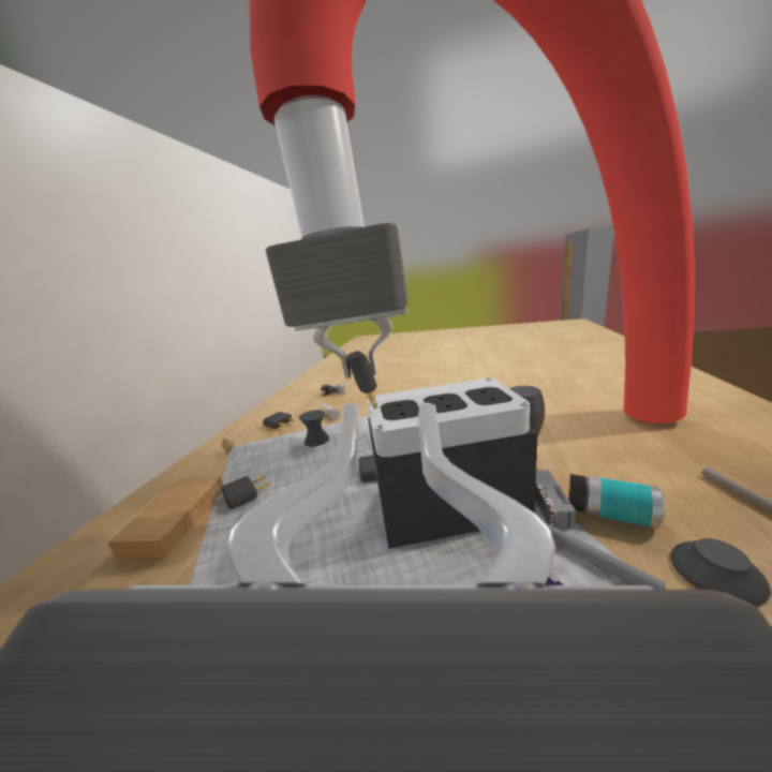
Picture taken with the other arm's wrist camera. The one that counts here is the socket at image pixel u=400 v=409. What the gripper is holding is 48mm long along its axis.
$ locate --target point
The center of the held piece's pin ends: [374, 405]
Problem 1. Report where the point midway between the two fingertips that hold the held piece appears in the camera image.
[361, 376]
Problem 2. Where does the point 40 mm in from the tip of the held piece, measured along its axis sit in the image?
[358, 363]
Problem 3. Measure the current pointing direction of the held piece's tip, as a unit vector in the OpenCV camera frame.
[0.32, 0.91, 0.28]
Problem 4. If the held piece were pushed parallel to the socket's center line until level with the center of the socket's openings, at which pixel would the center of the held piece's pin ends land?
[374, 407]
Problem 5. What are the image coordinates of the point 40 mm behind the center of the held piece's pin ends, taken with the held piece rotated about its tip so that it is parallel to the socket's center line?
[368, 361]
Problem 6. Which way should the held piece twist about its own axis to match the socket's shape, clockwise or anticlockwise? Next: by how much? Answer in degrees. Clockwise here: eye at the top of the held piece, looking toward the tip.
Clockwise, 6 deg
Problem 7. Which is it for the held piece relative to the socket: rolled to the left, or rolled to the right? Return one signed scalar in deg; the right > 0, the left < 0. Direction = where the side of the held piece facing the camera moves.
6
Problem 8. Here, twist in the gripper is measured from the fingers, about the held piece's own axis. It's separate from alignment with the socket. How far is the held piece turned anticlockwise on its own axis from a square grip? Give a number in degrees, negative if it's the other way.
18
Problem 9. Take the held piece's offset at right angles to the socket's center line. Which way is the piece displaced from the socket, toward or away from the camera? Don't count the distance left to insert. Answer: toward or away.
away
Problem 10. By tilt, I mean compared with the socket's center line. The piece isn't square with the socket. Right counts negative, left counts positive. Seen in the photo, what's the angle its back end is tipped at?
12°
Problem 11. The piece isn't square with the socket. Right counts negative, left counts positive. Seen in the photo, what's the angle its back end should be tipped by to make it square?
-12°
